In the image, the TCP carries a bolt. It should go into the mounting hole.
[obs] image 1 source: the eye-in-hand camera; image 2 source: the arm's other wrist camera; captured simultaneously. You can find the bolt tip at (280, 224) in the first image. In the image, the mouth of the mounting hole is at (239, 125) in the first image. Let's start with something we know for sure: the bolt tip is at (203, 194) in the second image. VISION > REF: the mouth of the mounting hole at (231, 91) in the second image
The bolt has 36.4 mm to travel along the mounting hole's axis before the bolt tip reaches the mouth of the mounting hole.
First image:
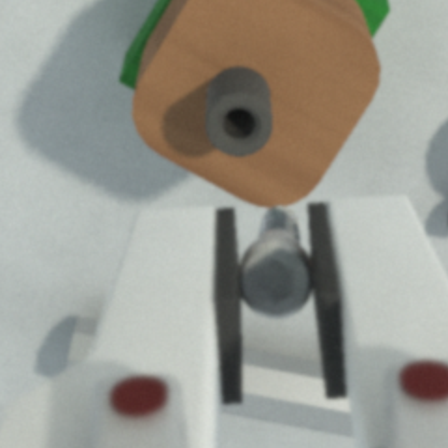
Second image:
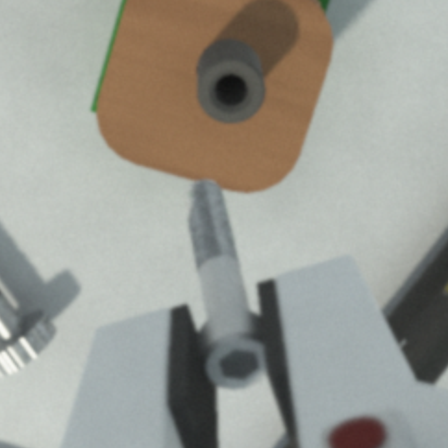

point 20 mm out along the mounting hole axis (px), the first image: (239, 180)
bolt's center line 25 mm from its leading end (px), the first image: (276, 271)
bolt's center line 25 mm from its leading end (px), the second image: (232, 333)
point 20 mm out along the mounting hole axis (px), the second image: (235, 132)
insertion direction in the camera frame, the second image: [0.02, -0.19, 0.98]
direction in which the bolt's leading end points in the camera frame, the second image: [-0.10, -0.42, 0.90]
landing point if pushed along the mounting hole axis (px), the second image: (201, 108)
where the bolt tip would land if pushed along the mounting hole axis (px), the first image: (271, 116)
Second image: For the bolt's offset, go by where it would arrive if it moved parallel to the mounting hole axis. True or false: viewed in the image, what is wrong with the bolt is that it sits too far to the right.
False
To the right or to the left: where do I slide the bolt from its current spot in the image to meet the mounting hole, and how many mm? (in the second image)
To the right, 4.7 mm
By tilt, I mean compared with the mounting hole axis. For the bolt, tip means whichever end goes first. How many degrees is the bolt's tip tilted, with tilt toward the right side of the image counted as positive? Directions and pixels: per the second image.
-6°
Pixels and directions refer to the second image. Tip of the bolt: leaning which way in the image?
Left
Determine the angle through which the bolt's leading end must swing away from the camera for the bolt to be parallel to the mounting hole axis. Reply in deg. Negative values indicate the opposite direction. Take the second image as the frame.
15
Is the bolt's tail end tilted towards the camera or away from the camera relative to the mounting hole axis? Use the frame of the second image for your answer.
away
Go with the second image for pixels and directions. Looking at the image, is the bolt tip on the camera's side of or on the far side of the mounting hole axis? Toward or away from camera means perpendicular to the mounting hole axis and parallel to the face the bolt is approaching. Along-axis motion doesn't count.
far side
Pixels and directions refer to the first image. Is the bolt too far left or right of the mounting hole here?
right
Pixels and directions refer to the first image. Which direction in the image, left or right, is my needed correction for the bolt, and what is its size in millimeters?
Left, 5.2 mm
